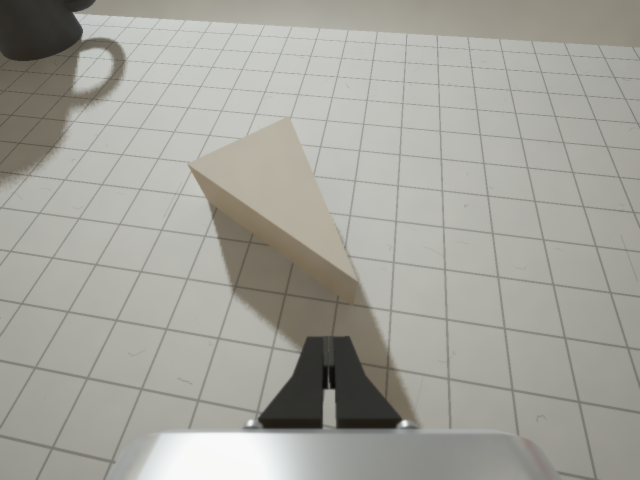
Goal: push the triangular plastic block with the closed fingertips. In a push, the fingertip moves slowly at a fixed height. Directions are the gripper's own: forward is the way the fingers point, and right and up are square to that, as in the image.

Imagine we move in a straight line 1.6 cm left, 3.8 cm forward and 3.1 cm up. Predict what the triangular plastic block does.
It slides, and turns counterclockwise by about 10° (seen from above).
